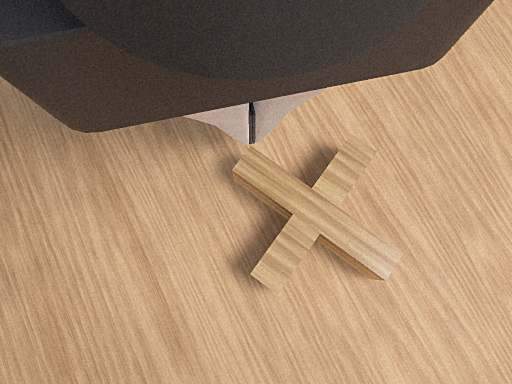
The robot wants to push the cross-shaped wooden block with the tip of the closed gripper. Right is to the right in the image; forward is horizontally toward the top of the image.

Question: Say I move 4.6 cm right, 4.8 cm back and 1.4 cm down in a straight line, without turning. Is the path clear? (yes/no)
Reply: no
